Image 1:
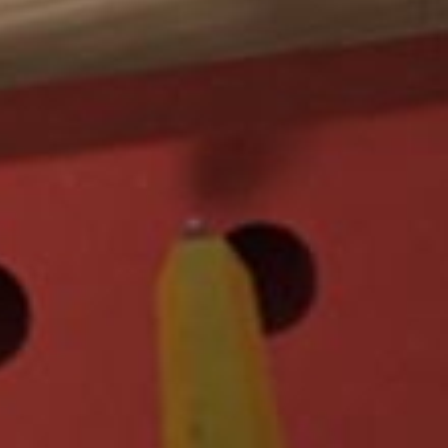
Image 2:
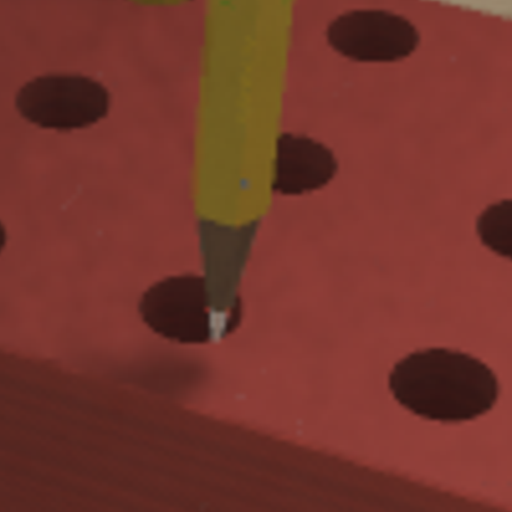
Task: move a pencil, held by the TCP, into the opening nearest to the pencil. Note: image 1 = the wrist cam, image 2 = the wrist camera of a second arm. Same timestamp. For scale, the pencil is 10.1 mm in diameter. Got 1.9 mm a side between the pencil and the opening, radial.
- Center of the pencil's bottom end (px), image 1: (196, 224)
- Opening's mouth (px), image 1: (260, 279)
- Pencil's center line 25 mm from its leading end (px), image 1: (204, 289)
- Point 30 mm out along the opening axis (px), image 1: (282, 365)
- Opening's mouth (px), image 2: (191, 308)
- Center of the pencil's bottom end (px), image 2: (216, 337)
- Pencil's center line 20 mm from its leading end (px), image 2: (228, 212)
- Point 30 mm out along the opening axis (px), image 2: (205, 120)
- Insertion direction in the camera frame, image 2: [0.02, 0.68, 0.74]
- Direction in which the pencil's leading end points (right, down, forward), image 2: [0.01, 0.68, 0.74]
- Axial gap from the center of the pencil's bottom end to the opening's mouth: 4.4 mm
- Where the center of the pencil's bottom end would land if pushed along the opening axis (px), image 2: (214, 363)
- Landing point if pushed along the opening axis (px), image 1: (194, 213)
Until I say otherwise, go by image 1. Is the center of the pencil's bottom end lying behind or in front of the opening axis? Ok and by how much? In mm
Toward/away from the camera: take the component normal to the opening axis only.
9.4 mm in front
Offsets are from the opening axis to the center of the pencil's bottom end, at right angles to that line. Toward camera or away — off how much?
9.4 mm toward the camera.
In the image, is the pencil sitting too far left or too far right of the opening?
Left
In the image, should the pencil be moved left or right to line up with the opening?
Right
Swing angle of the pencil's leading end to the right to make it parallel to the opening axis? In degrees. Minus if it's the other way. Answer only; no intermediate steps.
-1
